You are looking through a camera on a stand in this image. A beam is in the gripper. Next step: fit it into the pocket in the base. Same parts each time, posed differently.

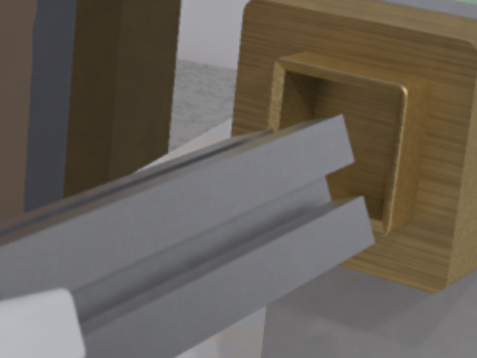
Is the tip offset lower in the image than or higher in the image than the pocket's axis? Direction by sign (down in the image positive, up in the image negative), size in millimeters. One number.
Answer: 7.3
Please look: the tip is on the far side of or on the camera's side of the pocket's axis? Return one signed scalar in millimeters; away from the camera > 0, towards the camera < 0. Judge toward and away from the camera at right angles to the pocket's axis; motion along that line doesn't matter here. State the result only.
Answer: -4.2
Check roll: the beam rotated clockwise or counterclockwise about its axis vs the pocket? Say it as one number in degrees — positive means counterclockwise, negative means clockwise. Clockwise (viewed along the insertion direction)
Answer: 23
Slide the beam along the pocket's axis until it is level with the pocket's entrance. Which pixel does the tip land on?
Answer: (353, 169)

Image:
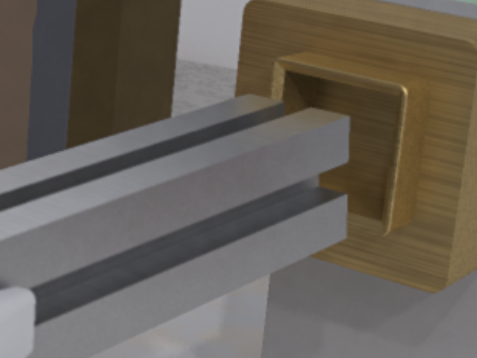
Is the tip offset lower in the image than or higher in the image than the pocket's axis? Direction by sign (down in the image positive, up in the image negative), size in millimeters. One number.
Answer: 1.7
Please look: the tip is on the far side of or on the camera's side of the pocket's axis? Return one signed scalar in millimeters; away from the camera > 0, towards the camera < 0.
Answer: 2.2
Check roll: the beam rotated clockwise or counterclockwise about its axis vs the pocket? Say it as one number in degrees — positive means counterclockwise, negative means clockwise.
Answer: 3
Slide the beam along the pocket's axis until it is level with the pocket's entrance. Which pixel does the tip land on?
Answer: (324, 155)
